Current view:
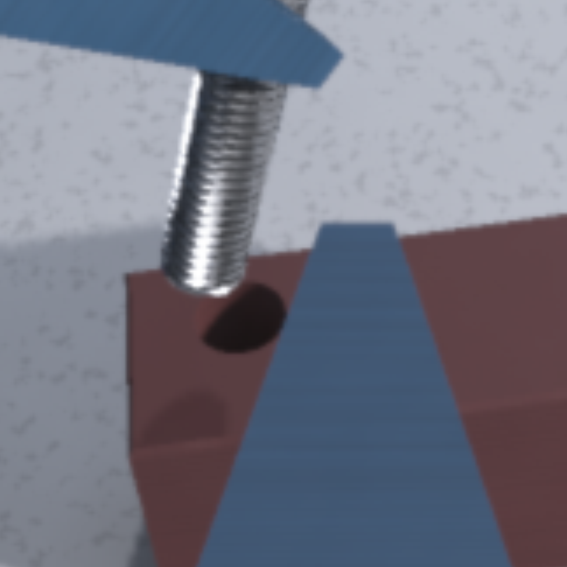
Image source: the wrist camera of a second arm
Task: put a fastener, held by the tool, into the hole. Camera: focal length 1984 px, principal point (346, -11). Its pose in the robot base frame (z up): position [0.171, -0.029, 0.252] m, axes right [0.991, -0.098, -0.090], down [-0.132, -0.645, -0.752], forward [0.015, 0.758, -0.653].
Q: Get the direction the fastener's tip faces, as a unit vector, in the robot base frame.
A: [-0.29, -0.05, -0.96]
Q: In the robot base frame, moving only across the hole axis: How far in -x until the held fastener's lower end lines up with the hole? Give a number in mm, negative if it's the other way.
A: -3.9
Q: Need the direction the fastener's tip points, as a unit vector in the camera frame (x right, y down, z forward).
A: [-0.20, 0.79, 0.58]
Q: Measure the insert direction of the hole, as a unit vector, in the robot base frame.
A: [0.00, 0.00, -1.00]
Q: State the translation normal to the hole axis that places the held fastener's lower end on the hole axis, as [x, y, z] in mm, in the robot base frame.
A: [3.9, 0.1, 0.0]
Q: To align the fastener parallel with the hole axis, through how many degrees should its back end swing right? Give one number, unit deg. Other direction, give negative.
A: -17
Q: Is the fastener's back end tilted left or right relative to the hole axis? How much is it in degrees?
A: 17 degrees right
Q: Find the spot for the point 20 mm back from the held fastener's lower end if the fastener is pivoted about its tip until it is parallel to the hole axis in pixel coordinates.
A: (180, 165)
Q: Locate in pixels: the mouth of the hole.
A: (240, 316)
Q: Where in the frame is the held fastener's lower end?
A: (201, 267)
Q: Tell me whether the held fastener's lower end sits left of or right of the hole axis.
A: Left
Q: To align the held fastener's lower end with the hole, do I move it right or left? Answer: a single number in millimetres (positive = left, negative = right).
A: -3.8
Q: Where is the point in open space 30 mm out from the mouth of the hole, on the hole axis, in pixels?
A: (211, 168)
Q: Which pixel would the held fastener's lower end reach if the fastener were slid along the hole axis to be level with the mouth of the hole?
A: (213, 321)
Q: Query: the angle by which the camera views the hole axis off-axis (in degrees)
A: 40
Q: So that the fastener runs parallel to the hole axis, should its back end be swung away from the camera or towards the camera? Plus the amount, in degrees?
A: 1 degree towards
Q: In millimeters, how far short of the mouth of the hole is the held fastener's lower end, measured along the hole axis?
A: 11.4 mm
